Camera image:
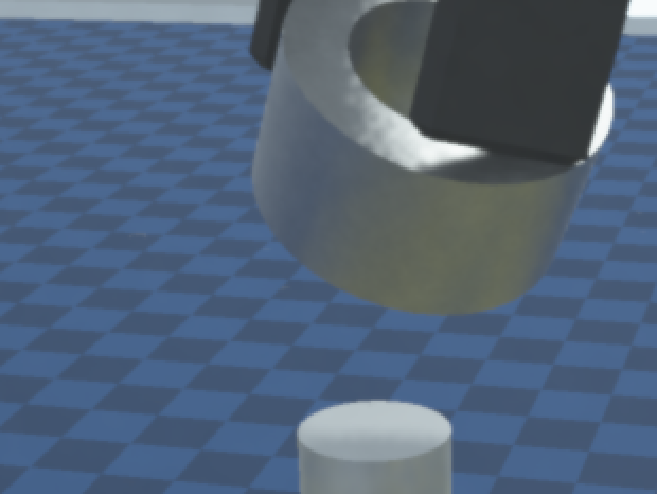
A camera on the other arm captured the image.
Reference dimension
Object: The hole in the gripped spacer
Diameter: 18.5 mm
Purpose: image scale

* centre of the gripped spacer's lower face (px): [406, 201]
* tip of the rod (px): [374, 430]
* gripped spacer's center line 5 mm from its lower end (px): [419, 160]
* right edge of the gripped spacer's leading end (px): [557, 227]
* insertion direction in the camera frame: [0.02, 0.87, 0.49]
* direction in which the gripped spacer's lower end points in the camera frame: [-0.23, 0.55, 0.80]
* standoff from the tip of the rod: 22.7 mm
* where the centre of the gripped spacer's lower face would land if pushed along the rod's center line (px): [410, 422]
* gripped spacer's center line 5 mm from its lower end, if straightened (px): [406, 148]
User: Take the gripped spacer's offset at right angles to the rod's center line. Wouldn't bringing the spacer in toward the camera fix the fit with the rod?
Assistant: Yes
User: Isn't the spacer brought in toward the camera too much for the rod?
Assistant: No
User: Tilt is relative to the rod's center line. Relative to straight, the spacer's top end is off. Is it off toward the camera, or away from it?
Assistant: toward
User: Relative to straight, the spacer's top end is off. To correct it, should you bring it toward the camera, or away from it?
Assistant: away
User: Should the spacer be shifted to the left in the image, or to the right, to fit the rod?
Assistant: It should be shifted to the left.
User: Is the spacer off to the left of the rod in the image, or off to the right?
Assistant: It's off to the right.
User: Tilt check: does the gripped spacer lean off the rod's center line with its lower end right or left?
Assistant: left
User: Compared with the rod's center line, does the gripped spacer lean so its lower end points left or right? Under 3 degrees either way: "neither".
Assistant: left
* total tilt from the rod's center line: 29 degrees
